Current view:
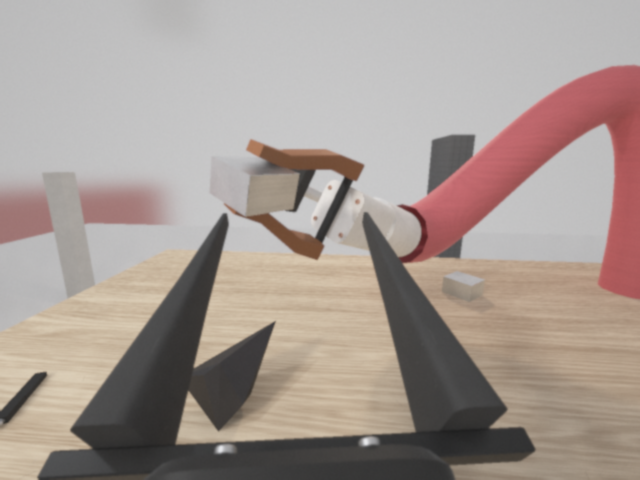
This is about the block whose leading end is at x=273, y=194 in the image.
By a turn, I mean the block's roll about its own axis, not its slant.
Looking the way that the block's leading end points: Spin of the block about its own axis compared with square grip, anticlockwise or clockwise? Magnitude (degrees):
17.7° clockwise
